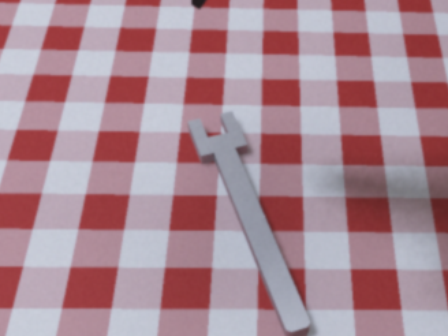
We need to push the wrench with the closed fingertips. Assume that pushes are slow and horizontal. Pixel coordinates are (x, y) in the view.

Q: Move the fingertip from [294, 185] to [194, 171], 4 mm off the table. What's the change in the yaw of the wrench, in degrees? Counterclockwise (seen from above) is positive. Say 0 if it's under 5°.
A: 19
